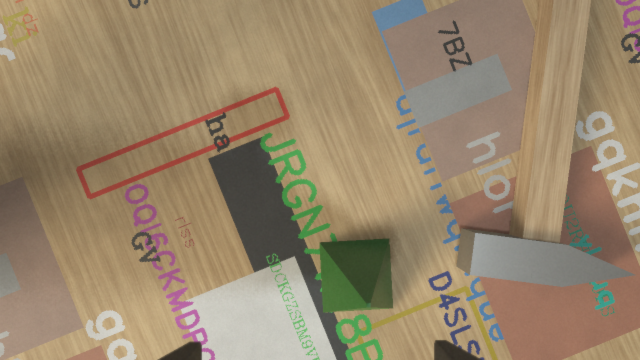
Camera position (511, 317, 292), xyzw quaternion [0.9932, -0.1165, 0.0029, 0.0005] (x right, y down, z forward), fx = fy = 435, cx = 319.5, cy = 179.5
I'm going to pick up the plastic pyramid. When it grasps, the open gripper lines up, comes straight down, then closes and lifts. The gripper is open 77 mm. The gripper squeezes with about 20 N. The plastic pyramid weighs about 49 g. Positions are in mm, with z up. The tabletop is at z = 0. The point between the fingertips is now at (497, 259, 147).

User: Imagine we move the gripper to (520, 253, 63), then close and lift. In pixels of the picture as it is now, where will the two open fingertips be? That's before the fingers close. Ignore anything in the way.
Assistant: (289, 296) and (435, 295)

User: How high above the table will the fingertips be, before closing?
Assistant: 63 mm

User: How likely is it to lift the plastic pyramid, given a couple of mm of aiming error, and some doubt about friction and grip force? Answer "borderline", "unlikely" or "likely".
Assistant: likely
